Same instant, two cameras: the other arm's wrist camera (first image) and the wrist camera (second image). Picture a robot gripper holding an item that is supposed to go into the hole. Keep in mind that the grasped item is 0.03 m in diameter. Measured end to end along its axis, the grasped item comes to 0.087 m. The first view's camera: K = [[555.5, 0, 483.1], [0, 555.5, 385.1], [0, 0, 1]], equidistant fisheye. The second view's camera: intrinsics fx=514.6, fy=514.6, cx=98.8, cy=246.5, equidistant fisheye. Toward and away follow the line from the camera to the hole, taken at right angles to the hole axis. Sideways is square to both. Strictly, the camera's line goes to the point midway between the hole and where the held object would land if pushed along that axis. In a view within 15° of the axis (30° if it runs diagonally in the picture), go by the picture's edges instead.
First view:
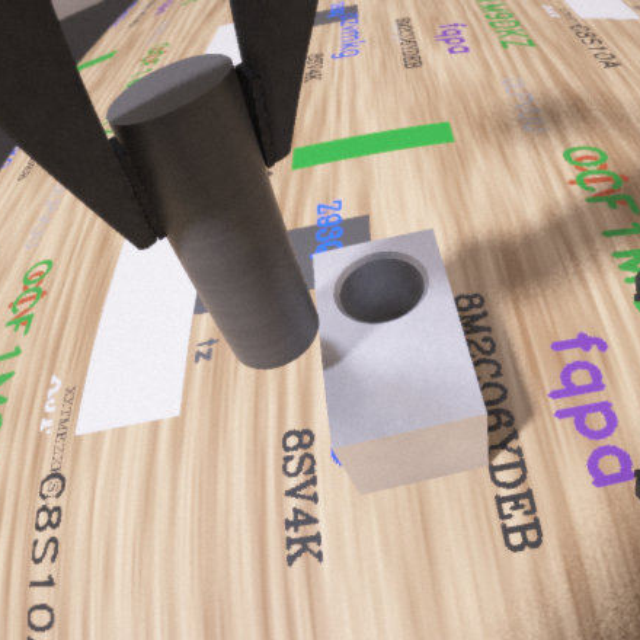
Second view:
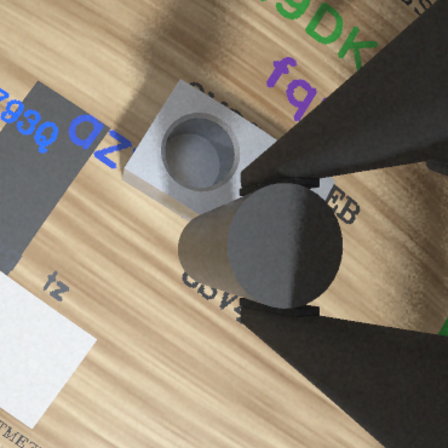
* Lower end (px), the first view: [274, 330]
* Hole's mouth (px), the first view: [380, 285]
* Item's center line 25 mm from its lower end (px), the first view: [248, 276]
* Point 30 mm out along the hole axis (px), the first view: [366, 224]
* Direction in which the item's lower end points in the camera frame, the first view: [0.01, 0.53, 0.85]
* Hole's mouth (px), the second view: [201, 151]
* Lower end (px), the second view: [214, 249]
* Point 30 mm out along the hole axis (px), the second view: [214, 137]
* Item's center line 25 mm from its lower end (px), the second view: [228, 248]
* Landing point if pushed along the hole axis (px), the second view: [206, 249]
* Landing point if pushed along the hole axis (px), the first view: [290, 360]
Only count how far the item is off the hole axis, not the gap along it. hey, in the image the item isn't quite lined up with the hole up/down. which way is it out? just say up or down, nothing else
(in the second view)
down
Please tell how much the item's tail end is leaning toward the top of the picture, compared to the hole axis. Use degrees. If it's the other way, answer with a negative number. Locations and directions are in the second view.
1
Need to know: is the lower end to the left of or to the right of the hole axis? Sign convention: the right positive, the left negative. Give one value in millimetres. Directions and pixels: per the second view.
2
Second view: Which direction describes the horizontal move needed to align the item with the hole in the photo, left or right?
Left
